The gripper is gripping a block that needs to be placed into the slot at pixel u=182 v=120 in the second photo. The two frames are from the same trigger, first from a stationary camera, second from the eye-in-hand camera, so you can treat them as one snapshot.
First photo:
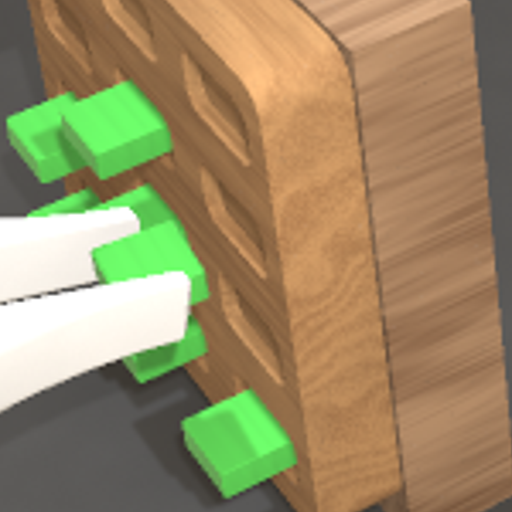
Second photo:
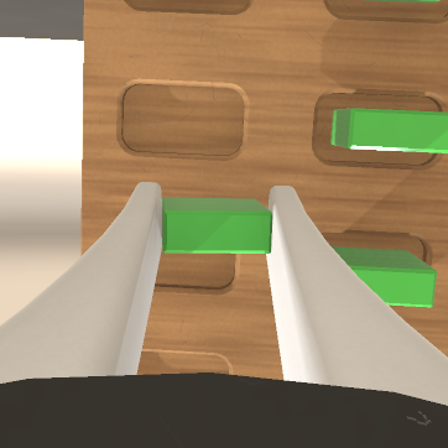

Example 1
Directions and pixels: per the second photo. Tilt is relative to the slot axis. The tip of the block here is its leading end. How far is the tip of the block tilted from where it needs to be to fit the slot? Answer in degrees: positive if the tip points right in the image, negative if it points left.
-6°
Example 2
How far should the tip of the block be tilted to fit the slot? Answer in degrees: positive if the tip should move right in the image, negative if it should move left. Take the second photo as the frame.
+6°
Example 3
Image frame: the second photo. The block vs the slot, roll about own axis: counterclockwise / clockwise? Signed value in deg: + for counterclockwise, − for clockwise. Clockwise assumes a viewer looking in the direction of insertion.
1
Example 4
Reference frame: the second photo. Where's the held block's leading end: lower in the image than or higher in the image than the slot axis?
lower
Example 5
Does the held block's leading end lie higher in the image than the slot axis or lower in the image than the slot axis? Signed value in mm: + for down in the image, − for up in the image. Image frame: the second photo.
20.4
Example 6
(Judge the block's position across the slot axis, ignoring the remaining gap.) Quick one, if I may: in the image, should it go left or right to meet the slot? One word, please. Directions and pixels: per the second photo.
left
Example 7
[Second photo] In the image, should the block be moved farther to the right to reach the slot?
No
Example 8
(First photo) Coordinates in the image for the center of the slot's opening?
(250, 327)
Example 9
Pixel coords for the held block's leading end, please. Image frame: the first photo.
(191, 257)
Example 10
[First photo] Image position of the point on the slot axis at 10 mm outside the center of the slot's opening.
(211, 345)
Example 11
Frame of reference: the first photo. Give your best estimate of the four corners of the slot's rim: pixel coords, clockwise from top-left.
(217, 267), (276, 338), (284, 388), (226, 317)
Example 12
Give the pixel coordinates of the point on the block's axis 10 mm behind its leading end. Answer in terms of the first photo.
(149, 273)
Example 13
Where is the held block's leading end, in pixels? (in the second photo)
(208, 215)
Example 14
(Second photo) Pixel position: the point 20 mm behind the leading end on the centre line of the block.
(218, 233)
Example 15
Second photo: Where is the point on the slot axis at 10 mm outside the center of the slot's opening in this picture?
(179, 120)
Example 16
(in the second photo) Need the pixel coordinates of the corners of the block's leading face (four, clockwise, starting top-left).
(164, 199), (253, 200), (251, 231), (163, 230)
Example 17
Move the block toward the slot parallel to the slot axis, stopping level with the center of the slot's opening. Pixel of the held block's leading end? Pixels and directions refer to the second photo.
(209, 210)
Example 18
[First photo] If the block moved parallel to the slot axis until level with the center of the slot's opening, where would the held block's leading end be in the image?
(225, 242)
